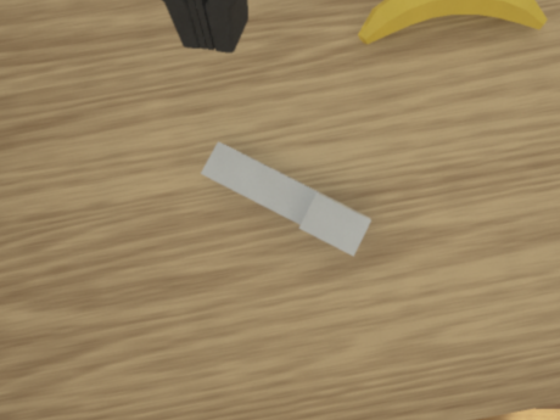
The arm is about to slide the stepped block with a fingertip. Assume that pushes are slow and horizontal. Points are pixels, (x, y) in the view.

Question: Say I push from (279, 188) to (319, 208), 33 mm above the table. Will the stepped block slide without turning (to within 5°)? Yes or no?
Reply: Yes
